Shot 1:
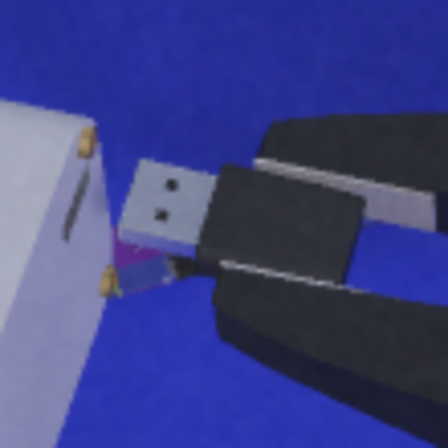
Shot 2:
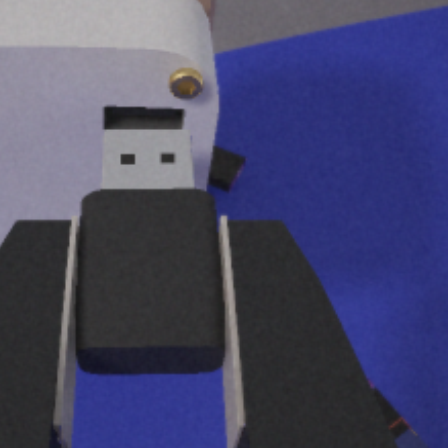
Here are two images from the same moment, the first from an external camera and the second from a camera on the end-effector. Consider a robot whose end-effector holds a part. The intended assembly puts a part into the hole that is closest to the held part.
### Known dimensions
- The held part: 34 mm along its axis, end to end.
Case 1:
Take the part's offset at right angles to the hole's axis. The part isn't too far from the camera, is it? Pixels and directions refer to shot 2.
No, it isn't.
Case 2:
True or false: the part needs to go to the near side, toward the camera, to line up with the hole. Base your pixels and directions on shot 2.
False
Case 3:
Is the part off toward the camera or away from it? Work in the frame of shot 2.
toward
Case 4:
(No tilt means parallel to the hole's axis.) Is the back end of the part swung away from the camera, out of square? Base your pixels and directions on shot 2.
Yes
